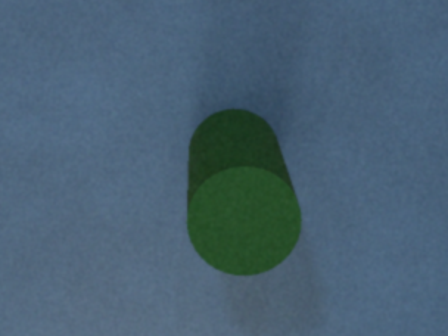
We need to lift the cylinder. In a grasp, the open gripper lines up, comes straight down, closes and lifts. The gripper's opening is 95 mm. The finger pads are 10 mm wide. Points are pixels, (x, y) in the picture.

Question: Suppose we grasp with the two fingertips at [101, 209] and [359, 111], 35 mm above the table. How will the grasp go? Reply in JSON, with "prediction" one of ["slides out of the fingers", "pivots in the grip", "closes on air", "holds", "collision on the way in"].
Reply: {"prediction": "holds"}
